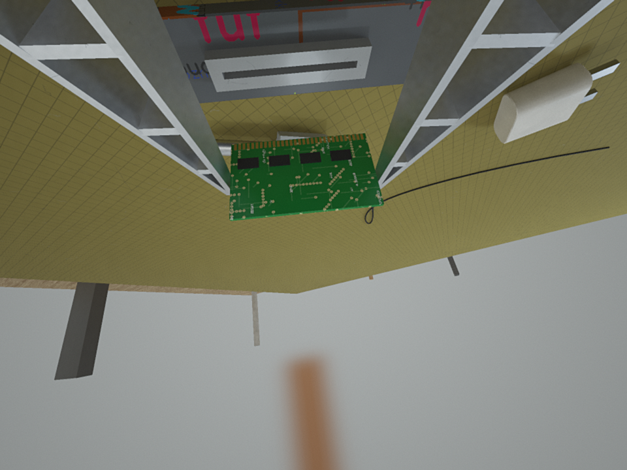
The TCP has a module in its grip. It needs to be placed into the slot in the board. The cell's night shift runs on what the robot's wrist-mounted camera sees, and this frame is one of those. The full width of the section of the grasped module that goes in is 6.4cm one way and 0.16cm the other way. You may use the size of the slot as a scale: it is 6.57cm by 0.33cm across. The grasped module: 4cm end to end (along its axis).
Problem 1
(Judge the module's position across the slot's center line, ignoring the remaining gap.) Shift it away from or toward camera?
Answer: Toward
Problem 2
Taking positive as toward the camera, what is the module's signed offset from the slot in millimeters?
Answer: -11 mm
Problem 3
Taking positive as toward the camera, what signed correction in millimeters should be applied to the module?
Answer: +11 mm
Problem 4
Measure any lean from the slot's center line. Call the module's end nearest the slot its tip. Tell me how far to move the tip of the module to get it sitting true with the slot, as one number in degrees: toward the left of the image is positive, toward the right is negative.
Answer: 2°
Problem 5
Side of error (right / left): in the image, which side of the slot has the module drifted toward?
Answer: Left
